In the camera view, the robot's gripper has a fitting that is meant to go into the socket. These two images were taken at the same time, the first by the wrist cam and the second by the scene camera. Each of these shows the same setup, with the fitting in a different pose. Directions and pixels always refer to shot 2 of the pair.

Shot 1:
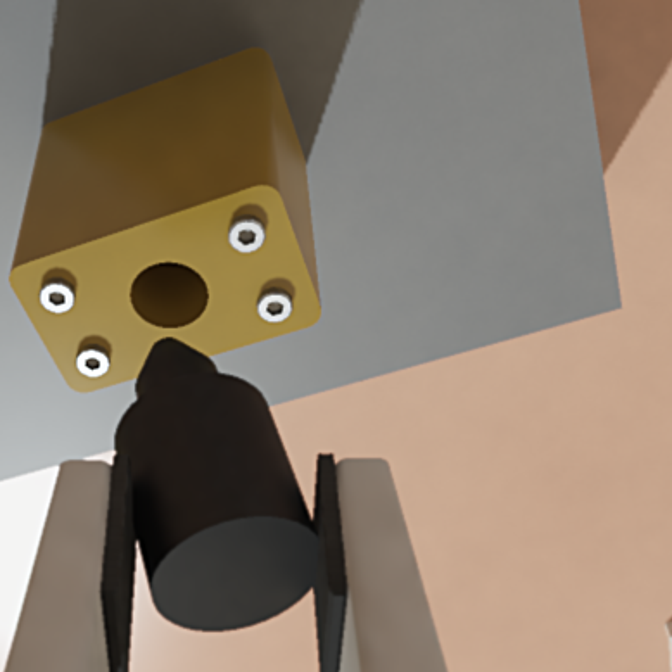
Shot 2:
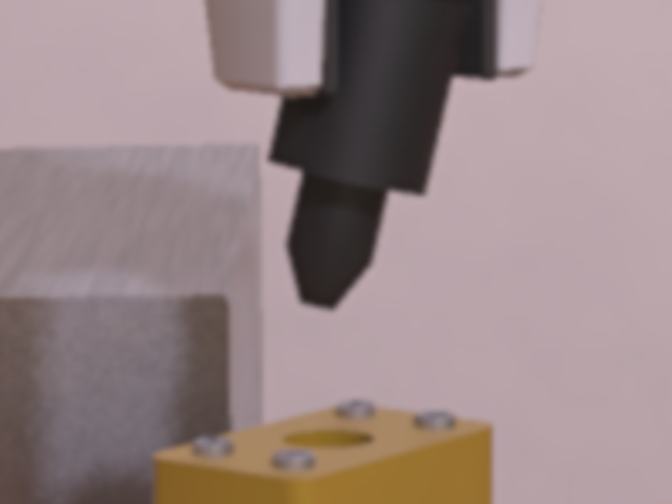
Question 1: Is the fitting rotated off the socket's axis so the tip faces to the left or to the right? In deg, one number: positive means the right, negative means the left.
-13.3
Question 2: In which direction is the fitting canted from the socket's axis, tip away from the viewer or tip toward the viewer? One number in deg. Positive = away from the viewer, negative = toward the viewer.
-4.0
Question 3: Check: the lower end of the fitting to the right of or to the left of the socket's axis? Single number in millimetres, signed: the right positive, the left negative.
-1.1

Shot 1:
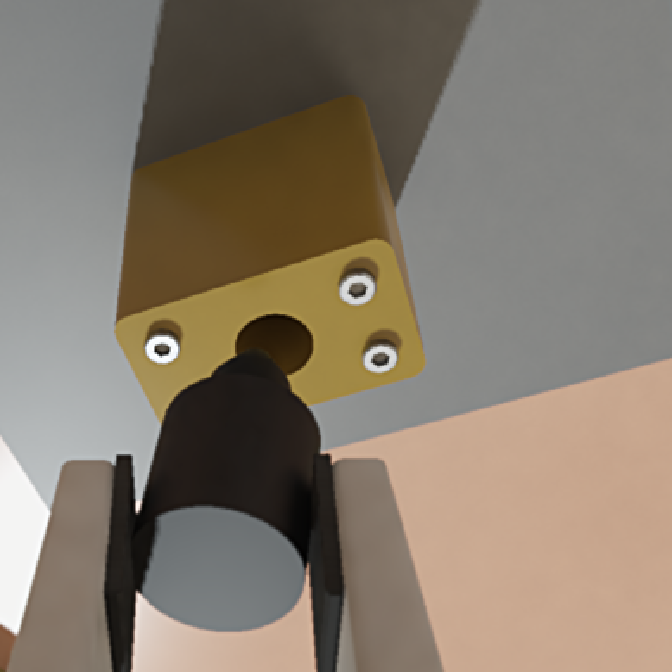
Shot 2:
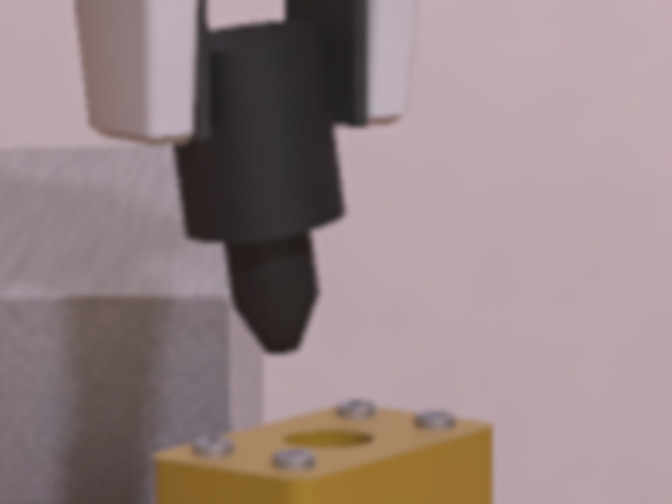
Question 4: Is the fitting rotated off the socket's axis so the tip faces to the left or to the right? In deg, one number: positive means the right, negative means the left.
+6.9
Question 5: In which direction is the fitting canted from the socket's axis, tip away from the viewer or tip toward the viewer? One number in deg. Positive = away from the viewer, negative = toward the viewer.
+3.6
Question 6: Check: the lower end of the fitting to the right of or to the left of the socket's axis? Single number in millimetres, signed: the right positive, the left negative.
-5.0

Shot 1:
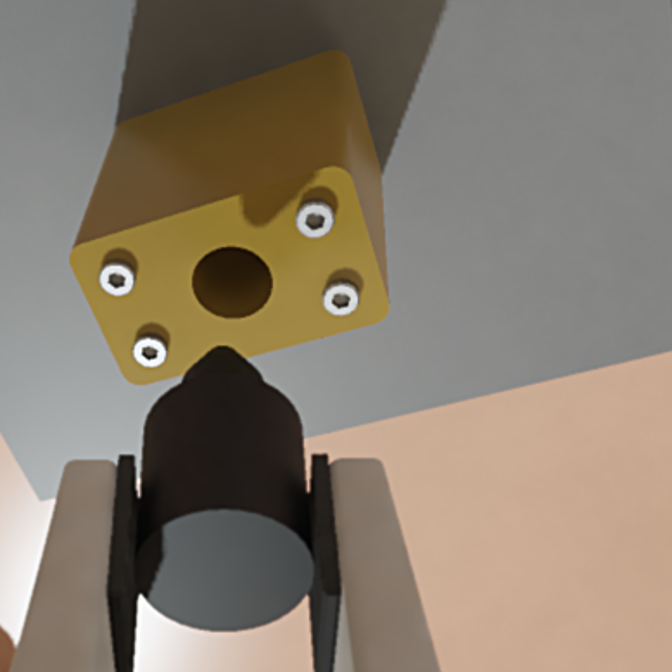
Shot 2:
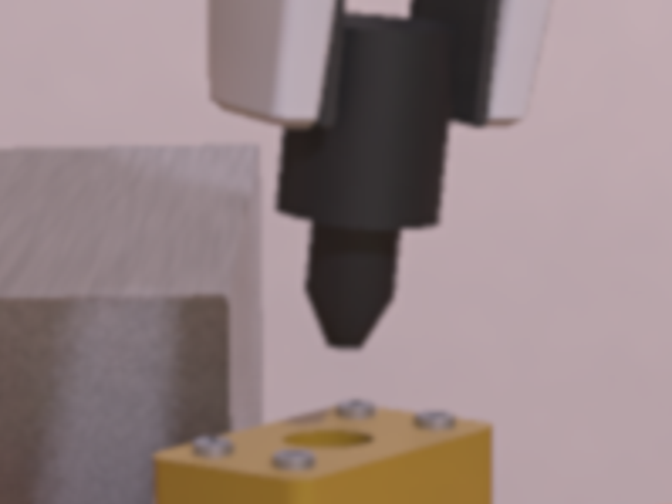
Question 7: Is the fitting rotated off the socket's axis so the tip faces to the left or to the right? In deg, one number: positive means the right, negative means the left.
-5.9
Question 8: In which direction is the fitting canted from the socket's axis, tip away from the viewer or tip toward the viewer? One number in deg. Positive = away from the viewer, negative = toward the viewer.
+0.9
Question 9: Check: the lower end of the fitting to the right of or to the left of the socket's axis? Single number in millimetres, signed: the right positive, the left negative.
+1.9

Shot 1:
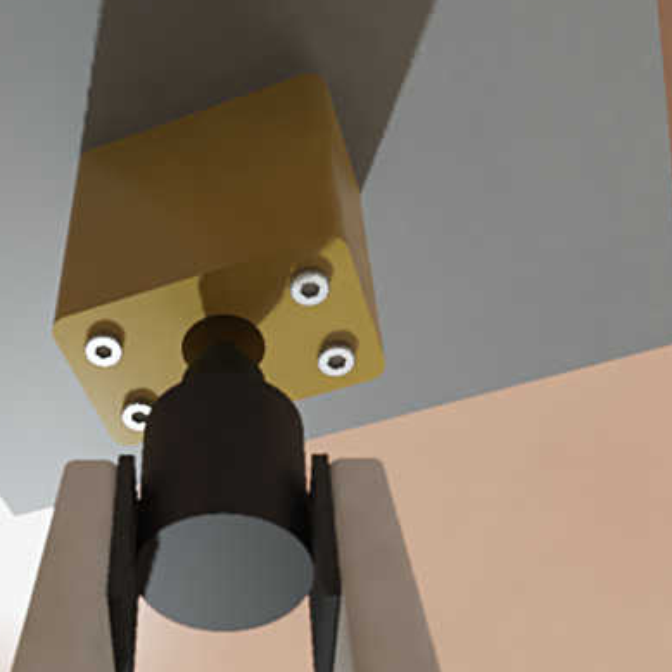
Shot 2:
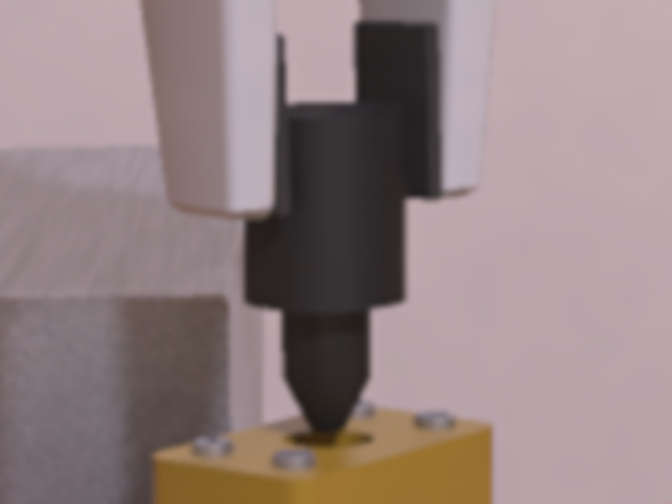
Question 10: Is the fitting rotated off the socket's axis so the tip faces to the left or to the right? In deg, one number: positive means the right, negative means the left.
+0.3
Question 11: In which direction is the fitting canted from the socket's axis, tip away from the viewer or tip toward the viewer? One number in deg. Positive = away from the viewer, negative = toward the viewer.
-0.1
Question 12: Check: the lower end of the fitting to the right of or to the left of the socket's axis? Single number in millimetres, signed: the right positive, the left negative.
0.0

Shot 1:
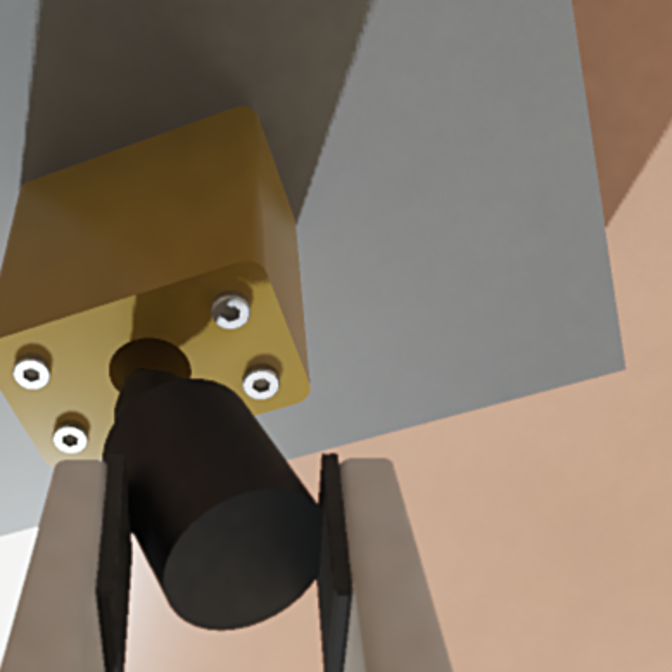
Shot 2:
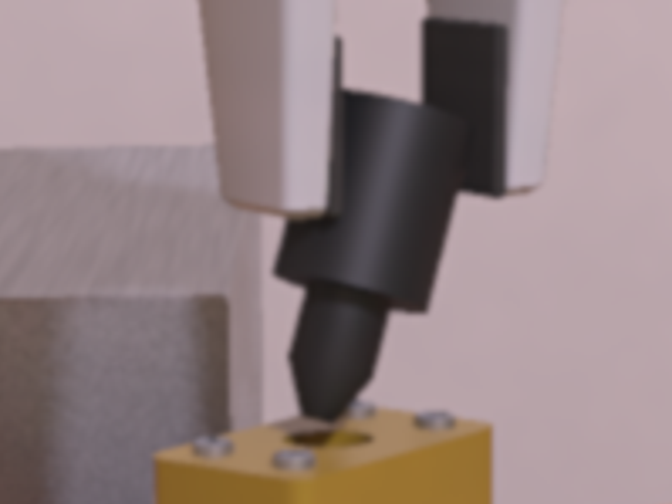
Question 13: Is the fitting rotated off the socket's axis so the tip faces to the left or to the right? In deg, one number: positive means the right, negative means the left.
-14.9
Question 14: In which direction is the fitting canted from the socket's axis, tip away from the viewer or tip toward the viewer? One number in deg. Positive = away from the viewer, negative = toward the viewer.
-15.9
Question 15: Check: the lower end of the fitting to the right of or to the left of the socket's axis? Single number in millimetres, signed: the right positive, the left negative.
-1.2
